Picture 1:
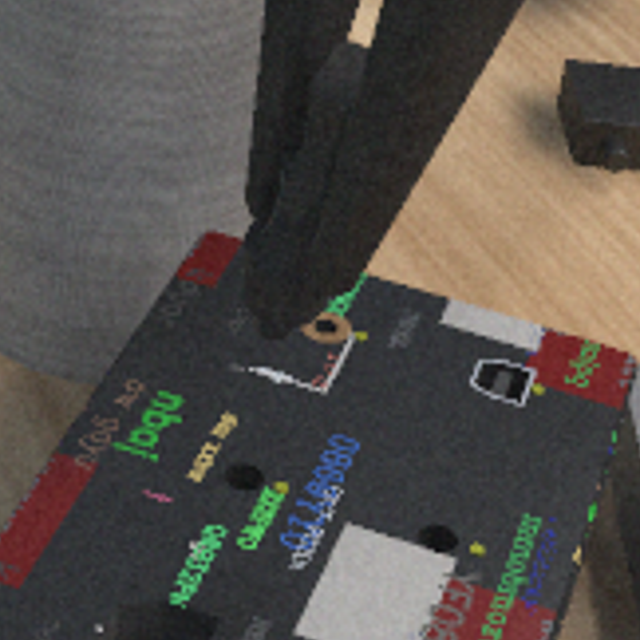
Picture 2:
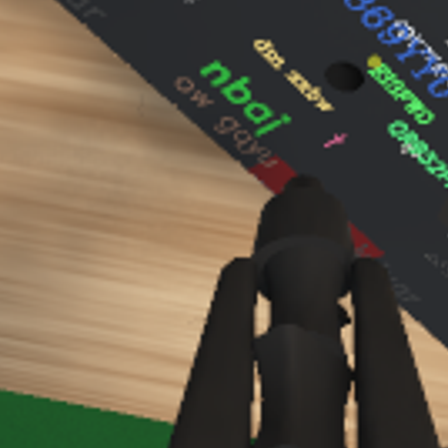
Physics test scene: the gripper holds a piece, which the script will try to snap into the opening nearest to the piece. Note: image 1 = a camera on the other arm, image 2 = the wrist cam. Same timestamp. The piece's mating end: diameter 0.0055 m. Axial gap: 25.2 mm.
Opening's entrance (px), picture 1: (243, 477)
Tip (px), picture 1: (272, 326)
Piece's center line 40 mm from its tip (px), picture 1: (343, 96)
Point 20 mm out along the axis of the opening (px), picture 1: (257, 367)
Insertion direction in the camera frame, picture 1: [-0.01, 0.69, 0.73]
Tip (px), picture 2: (303, 188)
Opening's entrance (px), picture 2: (344, 77)
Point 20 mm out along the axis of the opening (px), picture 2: (322, 175)
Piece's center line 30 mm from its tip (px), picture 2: (303, 375)
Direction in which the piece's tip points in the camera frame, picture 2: [0.00, -0.71, 0.71]
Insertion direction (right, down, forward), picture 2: [0.17, -0.73, 0.67]
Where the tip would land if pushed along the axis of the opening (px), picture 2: (334, 62)
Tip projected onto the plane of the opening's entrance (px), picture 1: (254, 465)

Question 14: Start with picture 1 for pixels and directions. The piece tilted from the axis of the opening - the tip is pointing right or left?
Left

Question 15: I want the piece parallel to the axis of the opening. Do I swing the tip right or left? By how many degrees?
Right, 7.5°

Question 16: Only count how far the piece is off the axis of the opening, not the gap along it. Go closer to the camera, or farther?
Closer.

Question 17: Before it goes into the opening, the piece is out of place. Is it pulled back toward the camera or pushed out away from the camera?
Pushed out

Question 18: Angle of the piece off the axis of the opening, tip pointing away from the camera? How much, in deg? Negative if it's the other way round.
7.0

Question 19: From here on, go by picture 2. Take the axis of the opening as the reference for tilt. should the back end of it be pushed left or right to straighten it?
left

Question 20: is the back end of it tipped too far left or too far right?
right
